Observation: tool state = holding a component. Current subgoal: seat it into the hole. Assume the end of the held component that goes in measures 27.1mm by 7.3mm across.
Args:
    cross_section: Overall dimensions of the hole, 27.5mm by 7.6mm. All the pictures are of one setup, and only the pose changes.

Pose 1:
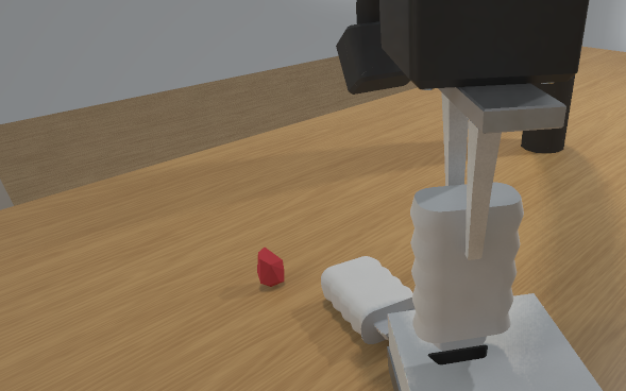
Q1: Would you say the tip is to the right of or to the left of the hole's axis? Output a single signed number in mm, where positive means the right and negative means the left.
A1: 0.0
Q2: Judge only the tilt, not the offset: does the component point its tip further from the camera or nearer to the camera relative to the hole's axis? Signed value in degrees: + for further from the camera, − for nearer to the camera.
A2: 0.0
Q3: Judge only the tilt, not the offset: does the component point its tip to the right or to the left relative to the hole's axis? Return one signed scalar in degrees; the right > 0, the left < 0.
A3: 0.0
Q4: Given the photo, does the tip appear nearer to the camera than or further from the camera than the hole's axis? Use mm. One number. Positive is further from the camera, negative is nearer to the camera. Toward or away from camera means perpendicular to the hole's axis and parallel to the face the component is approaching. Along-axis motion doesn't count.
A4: 0.0
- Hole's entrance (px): (460, 355)
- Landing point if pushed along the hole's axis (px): (460, 355)
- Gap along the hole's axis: 6.9 mm

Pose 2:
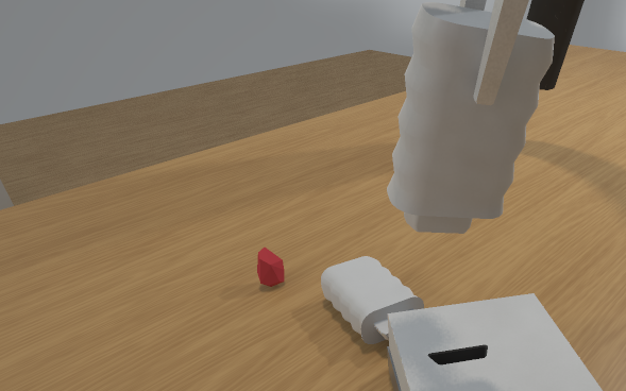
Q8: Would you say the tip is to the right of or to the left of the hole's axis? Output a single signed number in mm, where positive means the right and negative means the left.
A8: -10.3
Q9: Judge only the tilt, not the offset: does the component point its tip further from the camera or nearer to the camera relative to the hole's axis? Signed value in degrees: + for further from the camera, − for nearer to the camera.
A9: 4.5
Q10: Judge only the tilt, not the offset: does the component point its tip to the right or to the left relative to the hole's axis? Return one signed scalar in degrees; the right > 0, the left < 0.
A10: -11.2
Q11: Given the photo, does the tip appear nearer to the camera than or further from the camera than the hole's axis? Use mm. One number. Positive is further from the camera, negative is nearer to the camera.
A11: -4.2
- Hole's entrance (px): (460, 355)
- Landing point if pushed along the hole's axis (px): (437, 360)
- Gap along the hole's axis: 66.5 mm

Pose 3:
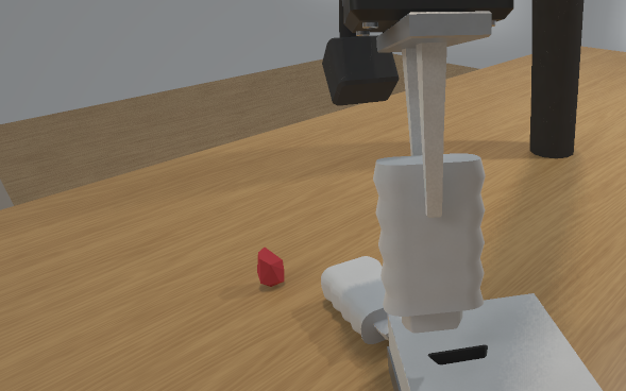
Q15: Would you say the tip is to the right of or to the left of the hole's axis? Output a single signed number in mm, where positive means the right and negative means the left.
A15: -11.9
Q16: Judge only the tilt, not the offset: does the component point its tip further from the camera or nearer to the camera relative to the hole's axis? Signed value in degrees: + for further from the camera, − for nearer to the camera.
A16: -11.7
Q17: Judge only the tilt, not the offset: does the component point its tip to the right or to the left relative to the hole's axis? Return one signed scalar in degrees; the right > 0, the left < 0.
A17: 2.5
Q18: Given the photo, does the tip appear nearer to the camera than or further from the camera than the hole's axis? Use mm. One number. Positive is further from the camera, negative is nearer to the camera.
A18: -3.0
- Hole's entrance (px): (460, 355)
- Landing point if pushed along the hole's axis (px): (433, 358)
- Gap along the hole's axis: 17.9 mm

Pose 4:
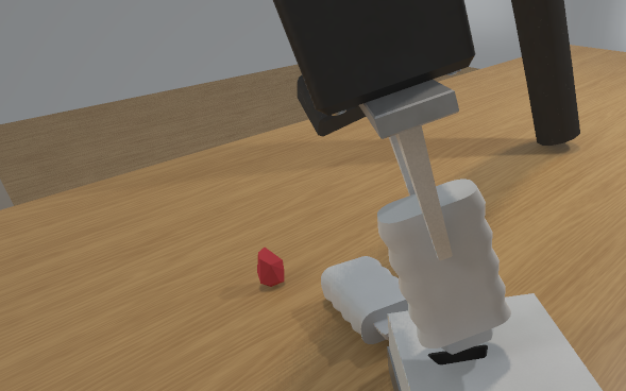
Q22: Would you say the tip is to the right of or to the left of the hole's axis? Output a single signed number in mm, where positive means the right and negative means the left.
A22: 4.1
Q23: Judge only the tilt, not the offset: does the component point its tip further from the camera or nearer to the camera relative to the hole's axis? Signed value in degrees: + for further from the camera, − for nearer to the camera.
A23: -0.8
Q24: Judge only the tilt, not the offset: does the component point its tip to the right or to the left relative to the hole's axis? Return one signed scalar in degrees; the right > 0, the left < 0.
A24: 16.2
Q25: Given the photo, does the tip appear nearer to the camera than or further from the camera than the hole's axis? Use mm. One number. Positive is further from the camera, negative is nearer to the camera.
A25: 1.4
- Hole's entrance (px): (460, 355)
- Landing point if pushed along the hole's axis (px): (469, 353)
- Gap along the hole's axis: 6.2 mm

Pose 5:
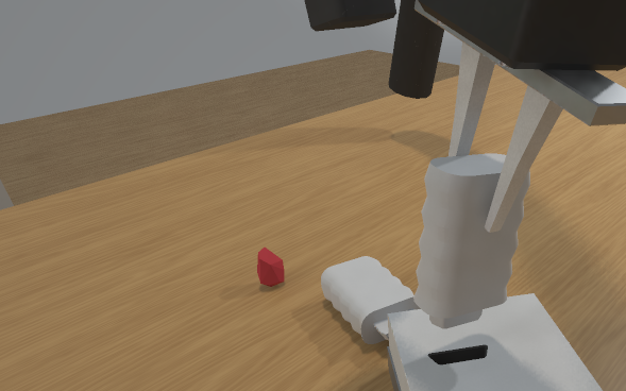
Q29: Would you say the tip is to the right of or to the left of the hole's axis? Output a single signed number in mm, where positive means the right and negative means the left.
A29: -1.7
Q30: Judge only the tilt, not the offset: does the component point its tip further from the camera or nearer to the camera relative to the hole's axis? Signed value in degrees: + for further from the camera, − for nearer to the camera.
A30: -4.1
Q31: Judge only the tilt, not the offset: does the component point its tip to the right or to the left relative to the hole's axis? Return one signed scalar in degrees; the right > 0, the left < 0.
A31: -4.9
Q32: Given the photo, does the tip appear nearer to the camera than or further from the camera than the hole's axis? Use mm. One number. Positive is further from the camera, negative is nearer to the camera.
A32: 5.3
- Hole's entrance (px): (460, 355)
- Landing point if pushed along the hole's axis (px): (456, 347)
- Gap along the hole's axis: 15.7 mm
